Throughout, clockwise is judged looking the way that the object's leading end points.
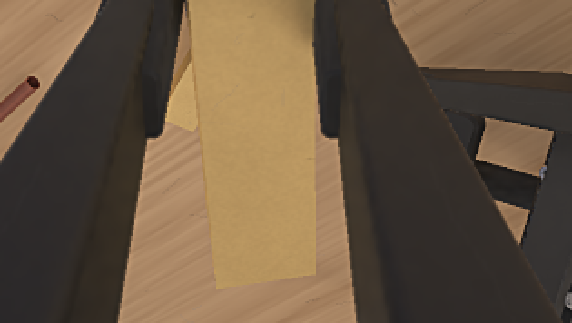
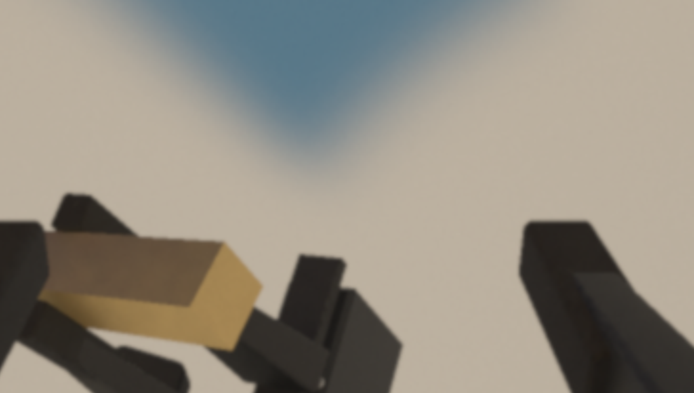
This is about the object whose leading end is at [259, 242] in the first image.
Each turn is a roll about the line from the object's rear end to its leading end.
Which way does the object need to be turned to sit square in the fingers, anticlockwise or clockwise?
Clockwise
